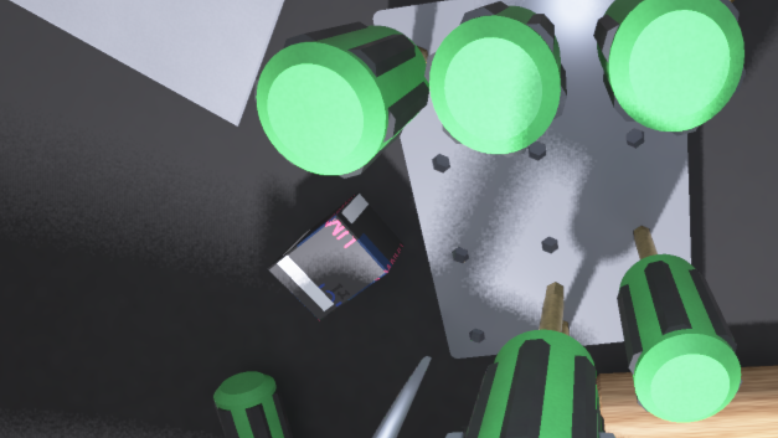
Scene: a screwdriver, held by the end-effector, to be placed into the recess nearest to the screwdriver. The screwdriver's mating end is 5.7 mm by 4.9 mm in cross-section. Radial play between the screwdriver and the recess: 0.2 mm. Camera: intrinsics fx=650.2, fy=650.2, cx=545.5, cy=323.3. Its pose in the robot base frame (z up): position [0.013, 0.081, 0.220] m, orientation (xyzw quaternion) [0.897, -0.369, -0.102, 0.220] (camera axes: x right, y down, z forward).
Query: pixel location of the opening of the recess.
[550, 245]
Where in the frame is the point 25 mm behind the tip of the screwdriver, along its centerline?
[550, 326]
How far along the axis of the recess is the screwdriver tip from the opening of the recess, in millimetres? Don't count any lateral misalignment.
35.0 mm
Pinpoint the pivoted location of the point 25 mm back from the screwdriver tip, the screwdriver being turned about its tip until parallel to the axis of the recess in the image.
[554, 332]
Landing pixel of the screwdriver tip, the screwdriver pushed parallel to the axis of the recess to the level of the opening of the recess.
[556, 245]
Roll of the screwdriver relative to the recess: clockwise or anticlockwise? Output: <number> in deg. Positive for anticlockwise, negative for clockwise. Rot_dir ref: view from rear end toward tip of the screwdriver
-7
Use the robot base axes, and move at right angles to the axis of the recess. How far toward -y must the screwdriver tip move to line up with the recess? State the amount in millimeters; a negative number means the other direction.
-1.6
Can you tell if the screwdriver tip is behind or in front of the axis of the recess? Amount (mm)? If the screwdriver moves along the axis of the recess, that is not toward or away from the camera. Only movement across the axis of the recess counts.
0.2 mm behind
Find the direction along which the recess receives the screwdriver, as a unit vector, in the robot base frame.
[0.00, 0.00, -1.00]
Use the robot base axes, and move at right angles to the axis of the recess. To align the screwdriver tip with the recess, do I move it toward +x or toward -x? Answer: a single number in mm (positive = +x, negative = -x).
-1.3
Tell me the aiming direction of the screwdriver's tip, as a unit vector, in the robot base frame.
[-0.02, -0.08, -1.00]
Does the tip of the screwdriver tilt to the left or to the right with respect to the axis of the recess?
Right
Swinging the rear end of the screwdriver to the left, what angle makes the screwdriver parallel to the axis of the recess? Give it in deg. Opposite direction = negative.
-2
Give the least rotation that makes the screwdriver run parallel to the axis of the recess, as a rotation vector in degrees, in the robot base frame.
[5, -1, 0]
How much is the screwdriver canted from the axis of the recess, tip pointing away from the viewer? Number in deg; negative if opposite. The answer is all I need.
4
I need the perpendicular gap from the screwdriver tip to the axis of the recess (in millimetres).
2.1
